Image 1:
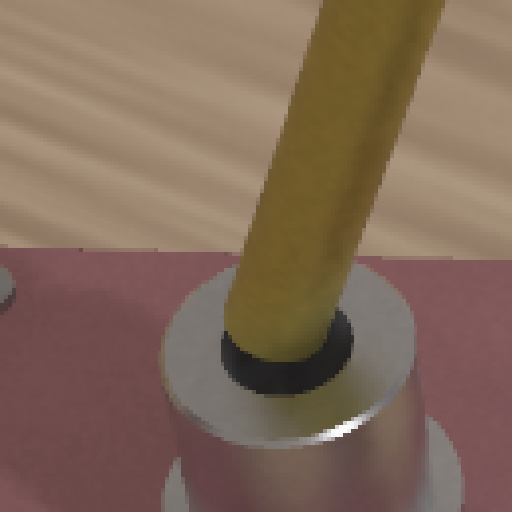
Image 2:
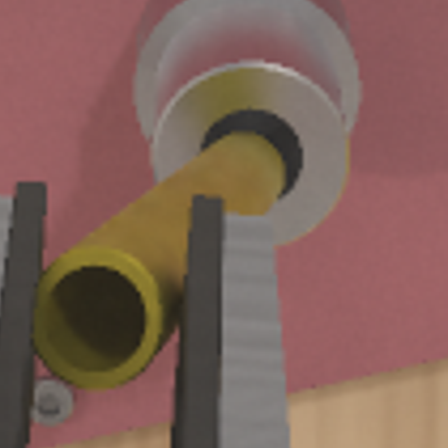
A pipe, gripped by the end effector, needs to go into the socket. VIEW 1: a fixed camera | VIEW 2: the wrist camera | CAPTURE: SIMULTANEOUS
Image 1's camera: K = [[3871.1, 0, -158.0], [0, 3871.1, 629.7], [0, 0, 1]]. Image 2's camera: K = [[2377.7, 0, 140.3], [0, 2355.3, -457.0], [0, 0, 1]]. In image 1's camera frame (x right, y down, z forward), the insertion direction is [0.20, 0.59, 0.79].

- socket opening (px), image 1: x=286, y=344
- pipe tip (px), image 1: x=275, y=321
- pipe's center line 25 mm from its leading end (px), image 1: x=358, y=76
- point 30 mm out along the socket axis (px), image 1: x=235, y=40
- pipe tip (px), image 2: x=243, y=174
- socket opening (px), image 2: x=251, y=158
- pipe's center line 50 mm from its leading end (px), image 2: x=180, y=235
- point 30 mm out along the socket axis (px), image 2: x=260, y=306
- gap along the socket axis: 1.3 mm
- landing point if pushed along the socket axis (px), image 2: x=243, y=168
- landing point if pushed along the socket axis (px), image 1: x=277, y=333
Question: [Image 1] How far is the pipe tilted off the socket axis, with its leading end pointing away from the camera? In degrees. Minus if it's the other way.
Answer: 3.3
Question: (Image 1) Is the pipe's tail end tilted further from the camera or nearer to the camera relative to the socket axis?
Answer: nearer
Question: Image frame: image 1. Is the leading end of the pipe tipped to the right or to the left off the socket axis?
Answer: left
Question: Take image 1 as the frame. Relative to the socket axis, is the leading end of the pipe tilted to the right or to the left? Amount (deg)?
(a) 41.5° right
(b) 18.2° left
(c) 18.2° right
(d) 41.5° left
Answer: b
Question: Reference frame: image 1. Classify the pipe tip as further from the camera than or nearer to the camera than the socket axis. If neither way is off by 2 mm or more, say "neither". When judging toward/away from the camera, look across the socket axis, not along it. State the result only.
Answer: neither
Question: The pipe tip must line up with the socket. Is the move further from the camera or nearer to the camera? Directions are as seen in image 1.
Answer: nearer
